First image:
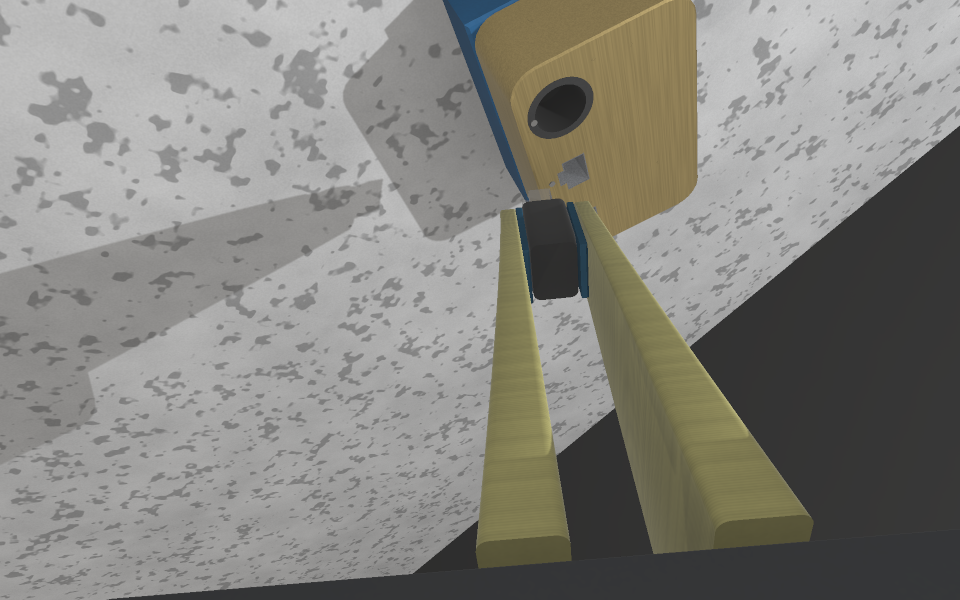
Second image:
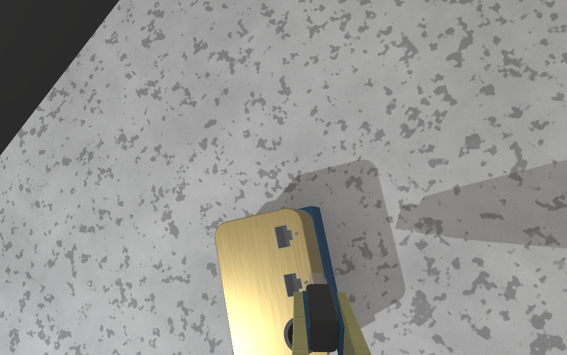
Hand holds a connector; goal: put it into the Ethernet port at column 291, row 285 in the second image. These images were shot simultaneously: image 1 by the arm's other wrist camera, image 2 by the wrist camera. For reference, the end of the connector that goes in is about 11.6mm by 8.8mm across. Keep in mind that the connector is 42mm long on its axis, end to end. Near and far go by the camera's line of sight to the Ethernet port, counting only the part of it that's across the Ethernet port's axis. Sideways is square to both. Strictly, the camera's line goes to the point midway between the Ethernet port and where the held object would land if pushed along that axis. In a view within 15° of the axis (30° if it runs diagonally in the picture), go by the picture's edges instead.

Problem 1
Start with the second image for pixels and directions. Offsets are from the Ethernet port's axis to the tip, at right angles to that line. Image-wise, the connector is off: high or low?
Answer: High
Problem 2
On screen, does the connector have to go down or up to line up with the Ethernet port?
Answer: Down
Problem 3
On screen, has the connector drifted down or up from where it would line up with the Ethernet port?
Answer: Up
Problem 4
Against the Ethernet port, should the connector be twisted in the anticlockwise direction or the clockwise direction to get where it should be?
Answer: anticlockwise
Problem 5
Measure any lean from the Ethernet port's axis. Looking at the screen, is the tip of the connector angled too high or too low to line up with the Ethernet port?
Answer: Too high
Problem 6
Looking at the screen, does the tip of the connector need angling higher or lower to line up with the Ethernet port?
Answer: Lower
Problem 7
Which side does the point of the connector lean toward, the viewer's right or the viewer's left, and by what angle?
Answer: The viewer's left, 16°
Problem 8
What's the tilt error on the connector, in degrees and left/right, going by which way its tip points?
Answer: 16° left
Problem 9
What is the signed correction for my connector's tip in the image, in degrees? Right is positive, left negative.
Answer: 16°
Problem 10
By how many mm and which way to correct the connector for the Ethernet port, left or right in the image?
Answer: 15.2 mm left
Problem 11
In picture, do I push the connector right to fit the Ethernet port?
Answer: No
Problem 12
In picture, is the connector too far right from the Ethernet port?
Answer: Yes
